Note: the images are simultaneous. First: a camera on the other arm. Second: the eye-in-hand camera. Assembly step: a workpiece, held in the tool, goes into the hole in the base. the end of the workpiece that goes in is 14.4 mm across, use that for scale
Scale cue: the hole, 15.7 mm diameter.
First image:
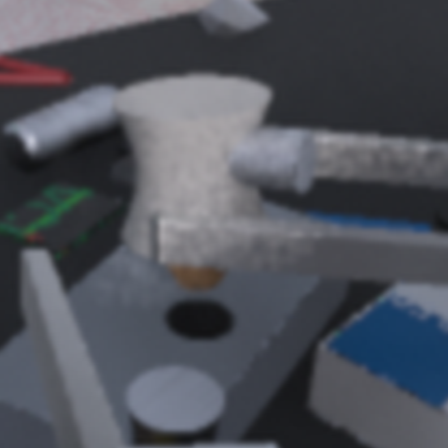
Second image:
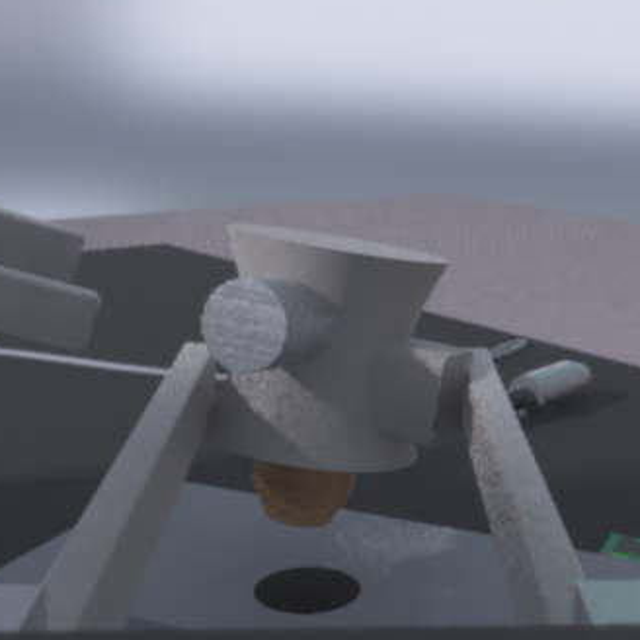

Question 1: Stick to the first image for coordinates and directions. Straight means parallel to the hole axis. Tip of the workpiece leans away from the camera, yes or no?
No
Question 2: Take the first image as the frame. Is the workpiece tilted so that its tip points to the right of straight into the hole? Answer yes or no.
yes
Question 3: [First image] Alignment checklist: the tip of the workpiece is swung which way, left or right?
right
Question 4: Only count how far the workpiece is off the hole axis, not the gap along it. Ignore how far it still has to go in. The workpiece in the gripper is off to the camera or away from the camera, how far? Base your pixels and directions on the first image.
To the camera, 1.5 mm.
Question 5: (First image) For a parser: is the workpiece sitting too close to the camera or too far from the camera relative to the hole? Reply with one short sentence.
It is too close to the camera.
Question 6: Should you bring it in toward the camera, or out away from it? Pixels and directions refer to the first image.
Out away from it
